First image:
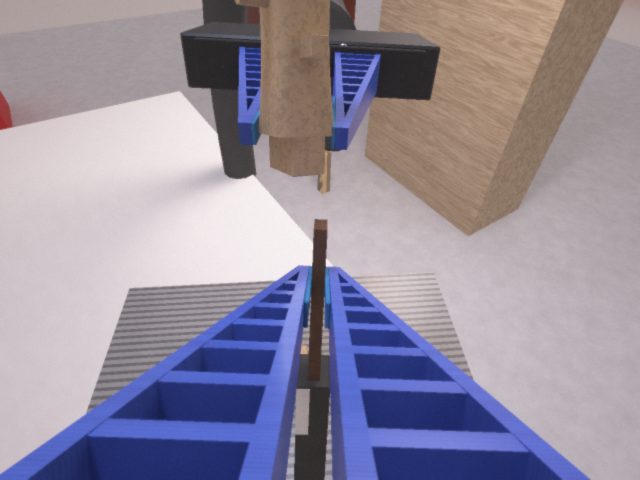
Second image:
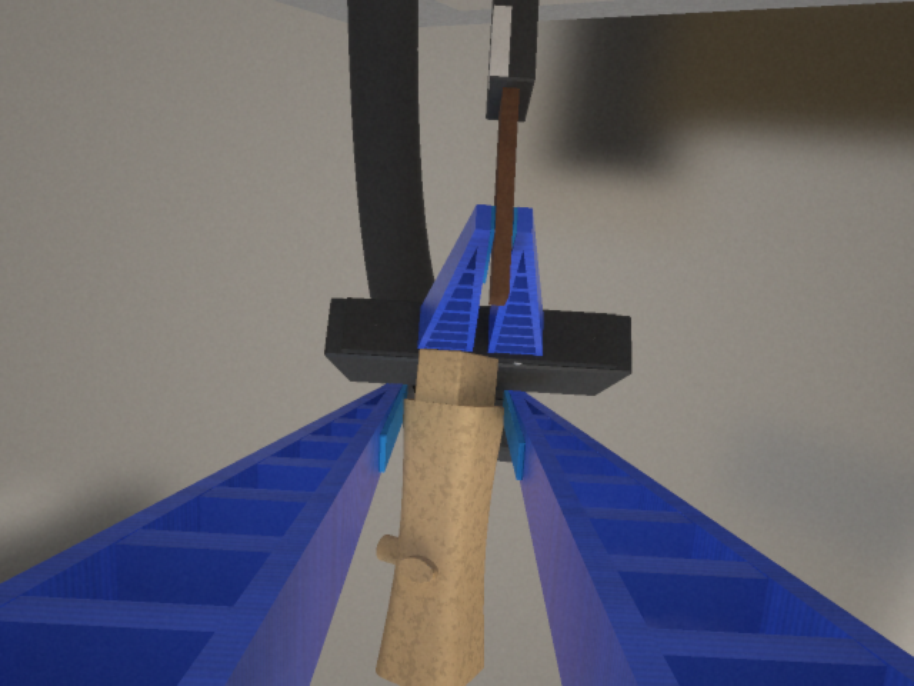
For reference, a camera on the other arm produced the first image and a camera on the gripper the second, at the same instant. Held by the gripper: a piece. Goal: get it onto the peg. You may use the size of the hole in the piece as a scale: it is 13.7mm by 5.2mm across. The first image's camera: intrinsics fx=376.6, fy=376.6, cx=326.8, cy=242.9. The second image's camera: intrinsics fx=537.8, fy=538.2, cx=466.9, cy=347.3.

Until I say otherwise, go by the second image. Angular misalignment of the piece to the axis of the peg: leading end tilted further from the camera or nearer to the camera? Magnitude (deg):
Nearer, 3 degrees
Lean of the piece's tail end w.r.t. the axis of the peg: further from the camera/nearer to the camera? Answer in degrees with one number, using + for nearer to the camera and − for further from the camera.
-3
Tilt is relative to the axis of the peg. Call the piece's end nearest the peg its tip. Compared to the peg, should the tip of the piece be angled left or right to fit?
Left.
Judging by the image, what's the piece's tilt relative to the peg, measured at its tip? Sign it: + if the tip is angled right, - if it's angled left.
2°
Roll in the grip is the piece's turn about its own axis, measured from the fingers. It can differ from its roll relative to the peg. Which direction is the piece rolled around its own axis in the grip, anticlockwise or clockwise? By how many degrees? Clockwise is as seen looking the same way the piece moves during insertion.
Anticlockwise, 29 degrees
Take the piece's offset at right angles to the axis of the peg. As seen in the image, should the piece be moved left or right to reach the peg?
Right
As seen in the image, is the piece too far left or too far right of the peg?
Too far left
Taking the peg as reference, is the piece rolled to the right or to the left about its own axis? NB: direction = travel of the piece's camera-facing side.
Left
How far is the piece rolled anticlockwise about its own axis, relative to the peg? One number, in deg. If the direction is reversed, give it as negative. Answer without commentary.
29
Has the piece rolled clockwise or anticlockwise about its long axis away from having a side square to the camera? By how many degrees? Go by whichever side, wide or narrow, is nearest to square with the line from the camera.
Anticlockwise, 29 degrees
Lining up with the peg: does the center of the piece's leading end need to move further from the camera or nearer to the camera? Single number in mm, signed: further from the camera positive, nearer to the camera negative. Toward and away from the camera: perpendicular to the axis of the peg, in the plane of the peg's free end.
9
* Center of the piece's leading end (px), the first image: (296, 170)
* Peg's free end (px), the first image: (320, 224)
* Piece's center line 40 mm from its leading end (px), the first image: (294, 30)
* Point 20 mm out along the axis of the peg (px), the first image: (323, 159)
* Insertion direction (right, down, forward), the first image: [-0.05, 0.95, 0.30]
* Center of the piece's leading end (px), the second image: (460, 354)
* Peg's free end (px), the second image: (498, 300)
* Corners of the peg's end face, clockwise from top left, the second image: (491, 294), (509, 295), (504, 305), (488, 305)
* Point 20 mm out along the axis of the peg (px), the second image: (494, 379)
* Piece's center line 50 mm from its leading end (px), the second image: (440, 572)
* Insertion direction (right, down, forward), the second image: [0.06, -0.99, 0.12]
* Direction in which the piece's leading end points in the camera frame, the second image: [0.09, -0.99, 0.07]
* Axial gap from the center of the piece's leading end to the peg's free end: 15 mm
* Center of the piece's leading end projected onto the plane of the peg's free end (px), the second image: (464, 290)
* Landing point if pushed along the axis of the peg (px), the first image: (295, 216)
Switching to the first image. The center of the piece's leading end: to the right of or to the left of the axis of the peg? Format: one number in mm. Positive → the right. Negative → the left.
-8
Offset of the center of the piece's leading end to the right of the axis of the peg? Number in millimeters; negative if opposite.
-8
